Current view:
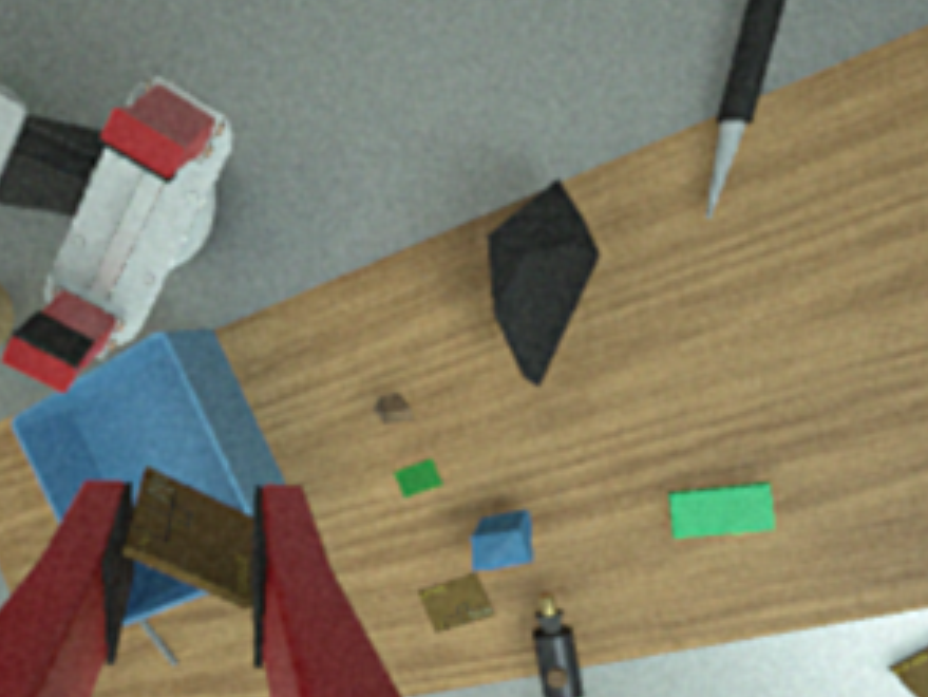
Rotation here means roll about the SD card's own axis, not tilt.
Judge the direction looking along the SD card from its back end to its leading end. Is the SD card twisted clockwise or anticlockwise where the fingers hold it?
Clockwise
